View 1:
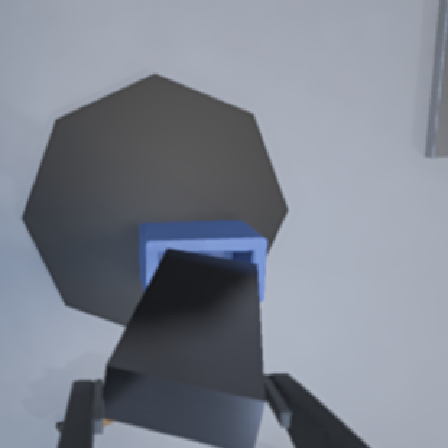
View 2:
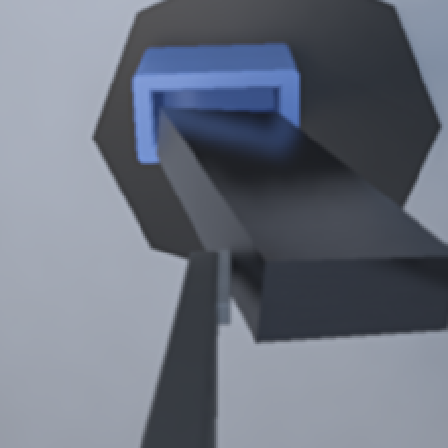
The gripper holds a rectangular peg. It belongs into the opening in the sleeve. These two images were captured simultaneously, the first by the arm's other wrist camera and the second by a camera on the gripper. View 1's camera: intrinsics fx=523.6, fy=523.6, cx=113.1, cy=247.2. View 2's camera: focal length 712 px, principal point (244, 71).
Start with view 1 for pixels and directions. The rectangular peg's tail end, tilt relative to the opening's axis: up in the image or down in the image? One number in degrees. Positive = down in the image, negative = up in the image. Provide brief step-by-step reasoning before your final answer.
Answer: Tip at (208, 272)
50 mm back along its center line: (199, 315)
If it were straight, that would be at (235, 311)
The difference has a component of 4.6 px down in the image
At about 2.5 px/mm, that's 4.6 / 2.5 = 1.8 mm
Its tail end leans asin(1.8 / 50) = 2° that way, so its tip points up in the image
Answer: 2
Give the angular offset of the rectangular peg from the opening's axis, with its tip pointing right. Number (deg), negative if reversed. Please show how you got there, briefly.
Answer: Tip at (208, 272)
50 mm back along its center line: (199, 315)
If it were straight, that would be at (235, 311)
The difference has a component of 34.7 px left
At about 2.65 px/mm, that's 34.7 / 2.65 = 13.1 mm
Its tail end leans asin(13.1 / 50) = 15° that way, so its tip points right
Answer: 15
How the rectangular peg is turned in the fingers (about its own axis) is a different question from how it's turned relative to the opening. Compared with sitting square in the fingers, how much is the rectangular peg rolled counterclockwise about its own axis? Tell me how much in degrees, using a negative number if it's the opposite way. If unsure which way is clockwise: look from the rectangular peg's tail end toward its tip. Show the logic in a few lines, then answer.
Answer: Across its tip, its midline runs from (164, 263) to (254, 280)
Square in the fingers, that would run from (163, 269) to (255, 274)
So it's rolled about 8° clockwise
Answer: -8
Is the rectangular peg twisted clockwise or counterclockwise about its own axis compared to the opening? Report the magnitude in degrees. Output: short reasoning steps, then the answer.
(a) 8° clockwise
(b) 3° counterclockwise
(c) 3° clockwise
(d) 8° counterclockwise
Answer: Across its tip, its midline runs from (164, 263) to (254, 280)
Matched to the opening, that would run from (163, 270) to (255, 274)
So it's rolled about 8° clockwise
Answer: a
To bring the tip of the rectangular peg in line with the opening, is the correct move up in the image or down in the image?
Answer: Down
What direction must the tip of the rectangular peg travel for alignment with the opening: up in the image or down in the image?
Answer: Down
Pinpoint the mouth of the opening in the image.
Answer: (206, 272)
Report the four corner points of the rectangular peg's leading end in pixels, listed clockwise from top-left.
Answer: (167, 247), (257, 263), (250, 297), (161, 280)
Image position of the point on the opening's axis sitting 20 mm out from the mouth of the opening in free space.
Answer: (214, 285)
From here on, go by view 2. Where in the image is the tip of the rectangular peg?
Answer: (218, 132)
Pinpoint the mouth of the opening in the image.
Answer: (217, 117)
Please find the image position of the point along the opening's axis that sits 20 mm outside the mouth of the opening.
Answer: (216, 136)
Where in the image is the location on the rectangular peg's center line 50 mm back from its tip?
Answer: (263, 184)
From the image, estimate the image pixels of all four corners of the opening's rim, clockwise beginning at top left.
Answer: (151, 92), (279, 88), (280, 141), (155, 145)
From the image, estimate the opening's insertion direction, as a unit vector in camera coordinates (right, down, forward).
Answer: [-0.02, -0.25, 0.97]
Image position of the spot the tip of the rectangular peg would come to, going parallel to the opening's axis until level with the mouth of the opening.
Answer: (218, 124)
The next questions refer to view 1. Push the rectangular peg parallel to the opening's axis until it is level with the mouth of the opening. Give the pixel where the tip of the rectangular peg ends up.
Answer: (205, 267)
